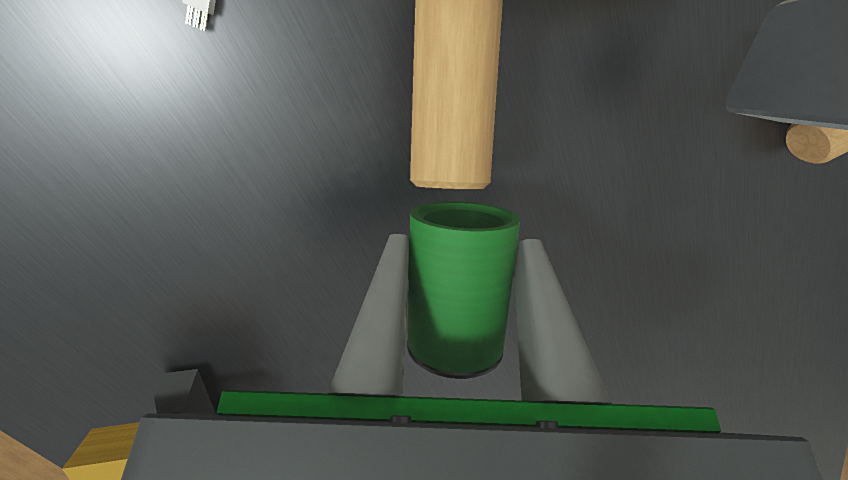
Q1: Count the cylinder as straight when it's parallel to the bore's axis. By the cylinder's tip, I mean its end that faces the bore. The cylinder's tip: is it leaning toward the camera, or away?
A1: toward
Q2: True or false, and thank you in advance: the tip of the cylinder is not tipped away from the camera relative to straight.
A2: True
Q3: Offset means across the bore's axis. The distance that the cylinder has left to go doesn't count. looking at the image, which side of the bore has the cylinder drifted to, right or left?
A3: left
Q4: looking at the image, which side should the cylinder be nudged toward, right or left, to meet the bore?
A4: right
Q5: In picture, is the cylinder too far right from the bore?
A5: No
